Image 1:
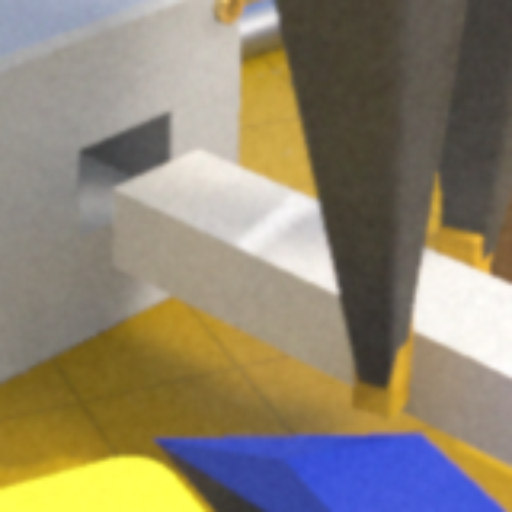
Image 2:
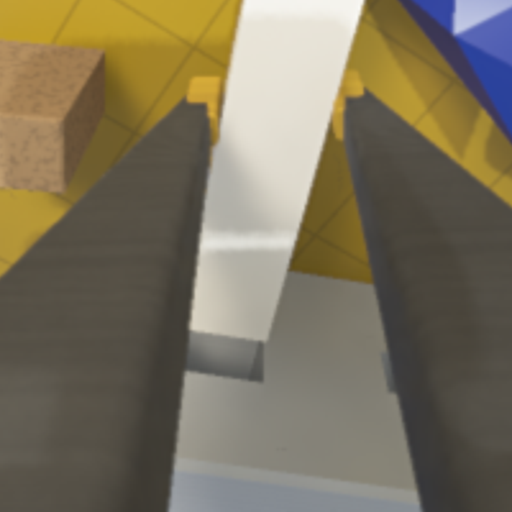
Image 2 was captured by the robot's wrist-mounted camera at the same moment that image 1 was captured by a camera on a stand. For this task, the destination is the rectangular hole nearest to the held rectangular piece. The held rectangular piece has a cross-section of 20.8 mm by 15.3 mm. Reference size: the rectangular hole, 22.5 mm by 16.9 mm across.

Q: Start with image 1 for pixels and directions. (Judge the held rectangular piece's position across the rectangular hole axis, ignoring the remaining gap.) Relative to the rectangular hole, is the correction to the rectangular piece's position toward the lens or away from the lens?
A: Toward the lens
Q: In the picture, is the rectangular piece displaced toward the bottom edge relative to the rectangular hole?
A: Yes
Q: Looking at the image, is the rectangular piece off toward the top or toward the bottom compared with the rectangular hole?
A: It's off toward the bottom of the image.
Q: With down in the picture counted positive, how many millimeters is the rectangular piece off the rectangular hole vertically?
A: 3.2 mm
